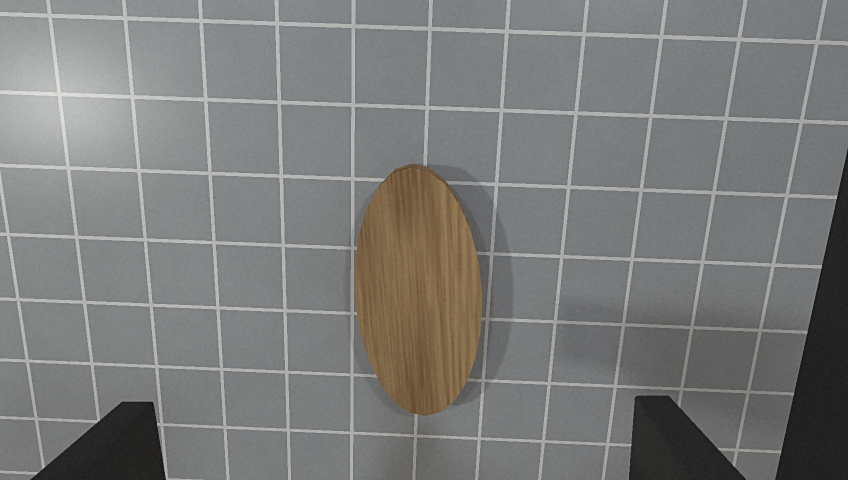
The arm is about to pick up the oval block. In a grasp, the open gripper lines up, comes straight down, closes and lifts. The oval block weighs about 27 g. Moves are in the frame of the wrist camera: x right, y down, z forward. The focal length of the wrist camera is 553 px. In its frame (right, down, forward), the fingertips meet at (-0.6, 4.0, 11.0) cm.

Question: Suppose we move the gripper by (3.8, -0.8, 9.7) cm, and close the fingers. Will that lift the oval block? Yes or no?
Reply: No

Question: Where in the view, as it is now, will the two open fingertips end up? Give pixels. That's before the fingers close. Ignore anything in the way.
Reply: (384, 326) and (636, 322)

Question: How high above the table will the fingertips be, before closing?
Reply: 0.8 cm
